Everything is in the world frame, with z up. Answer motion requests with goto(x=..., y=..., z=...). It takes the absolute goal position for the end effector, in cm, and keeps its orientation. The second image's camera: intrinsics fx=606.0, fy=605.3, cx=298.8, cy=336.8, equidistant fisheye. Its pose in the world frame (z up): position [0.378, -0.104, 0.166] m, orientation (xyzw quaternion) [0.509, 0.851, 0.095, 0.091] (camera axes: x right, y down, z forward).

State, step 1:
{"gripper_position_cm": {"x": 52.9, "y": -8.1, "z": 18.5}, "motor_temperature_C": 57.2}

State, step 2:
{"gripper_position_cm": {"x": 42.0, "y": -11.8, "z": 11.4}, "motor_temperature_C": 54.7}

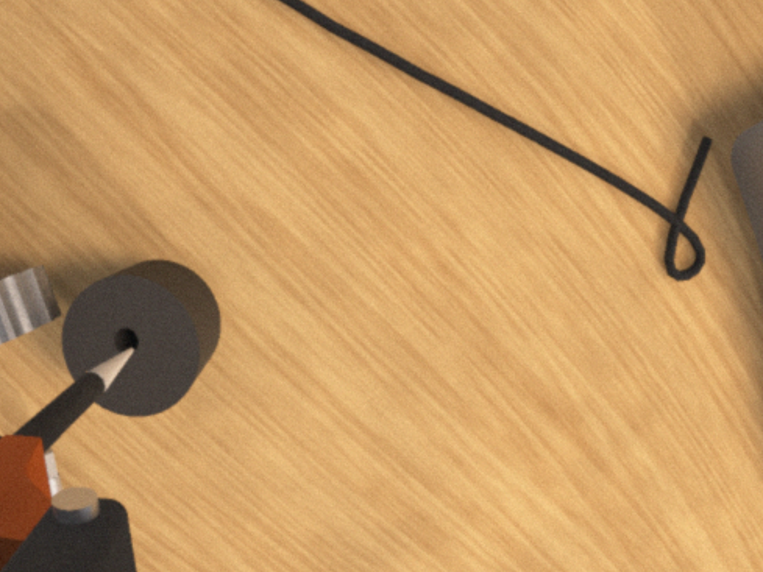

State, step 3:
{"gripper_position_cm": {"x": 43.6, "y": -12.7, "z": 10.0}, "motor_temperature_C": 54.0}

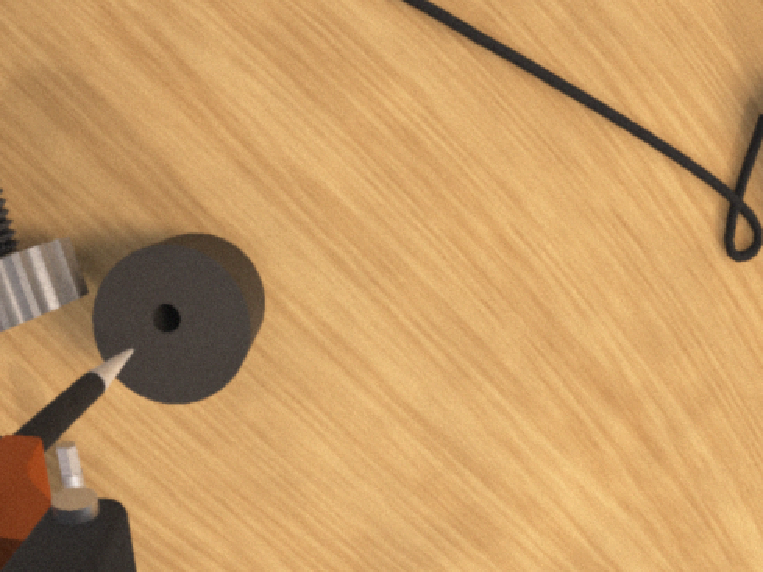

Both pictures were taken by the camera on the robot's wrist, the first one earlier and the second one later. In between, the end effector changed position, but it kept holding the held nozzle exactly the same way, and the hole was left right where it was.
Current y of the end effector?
-12.7

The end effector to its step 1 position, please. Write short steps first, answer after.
Now at {"x": 43.6, "y": -12.7, "z": 10.0}
Move by {"x": 9.3, "y": 4.6, "z": 8.5}
x: 43.6 + 9.3 = 52.9
y: -12.7 + 4.6 = -8.1
z: 10.0 + 8.5 = 18.5
Answer: goto(x=52.9, y=-8.1, z=18.5)

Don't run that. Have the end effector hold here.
goto(x=43.6, y=-12.7, z=10.0)

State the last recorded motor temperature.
54.0 C
